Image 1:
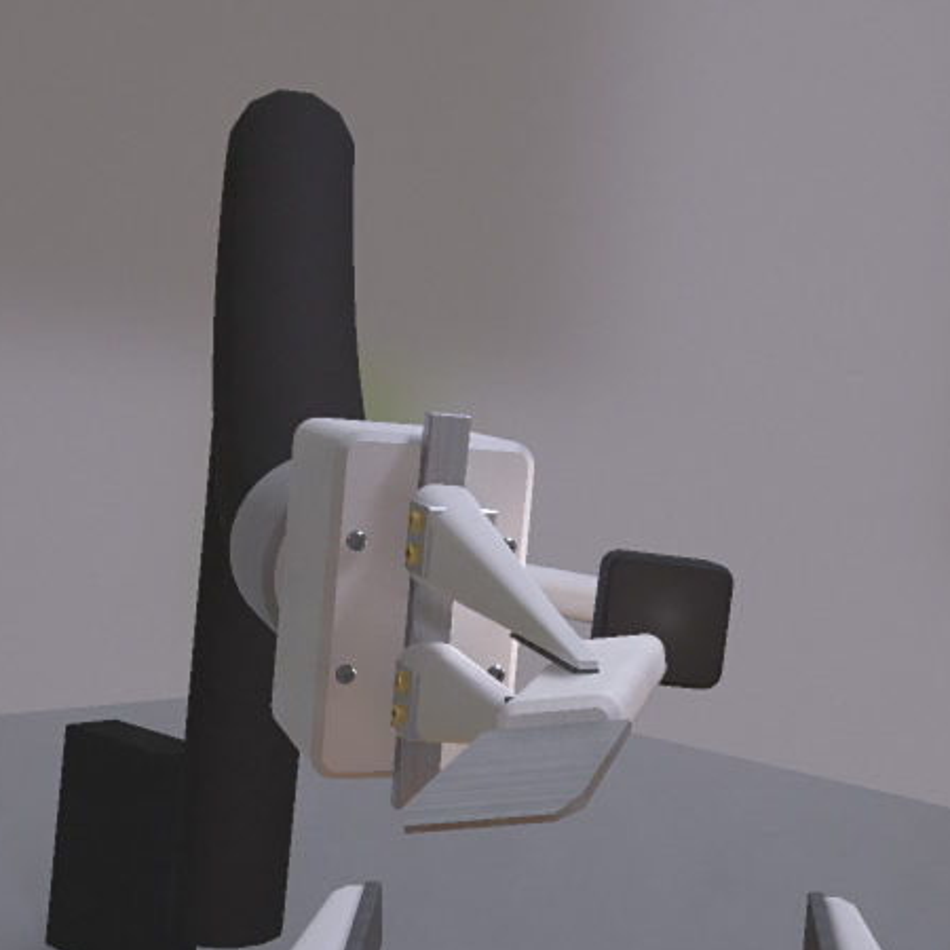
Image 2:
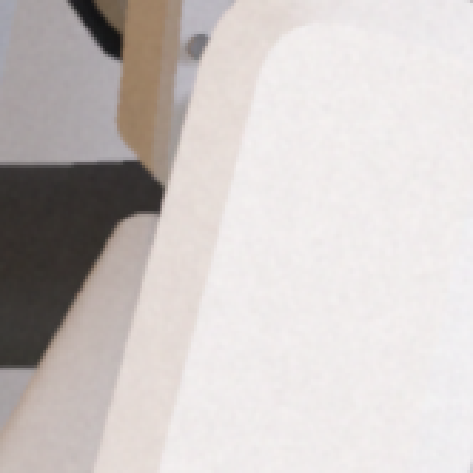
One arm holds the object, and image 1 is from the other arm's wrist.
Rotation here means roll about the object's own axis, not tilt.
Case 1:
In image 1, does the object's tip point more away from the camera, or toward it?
toward
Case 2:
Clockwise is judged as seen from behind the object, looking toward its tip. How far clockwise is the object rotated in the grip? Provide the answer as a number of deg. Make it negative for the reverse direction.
12
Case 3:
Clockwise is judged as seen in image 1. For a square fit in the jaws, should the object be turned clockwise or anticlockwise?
clockwise
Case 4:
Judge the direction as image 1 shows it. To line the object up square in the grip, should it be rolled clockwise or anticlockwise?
clockwise
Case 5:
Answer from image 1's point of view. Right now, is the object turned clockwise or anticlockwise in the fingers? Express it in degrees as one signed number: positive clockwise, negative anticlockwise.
-12
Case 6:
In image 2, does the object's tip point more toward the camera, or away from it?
away
